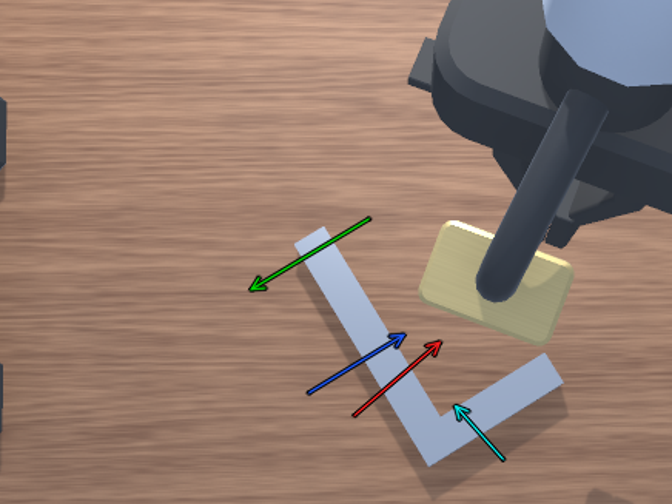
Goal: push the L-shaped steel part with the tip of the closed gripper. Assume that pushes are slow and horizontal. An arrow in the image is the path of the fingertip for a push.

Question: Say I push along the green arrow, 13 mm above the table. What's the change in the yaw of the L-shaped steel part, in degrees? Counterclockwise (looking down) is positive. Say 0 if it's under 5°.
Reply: 30
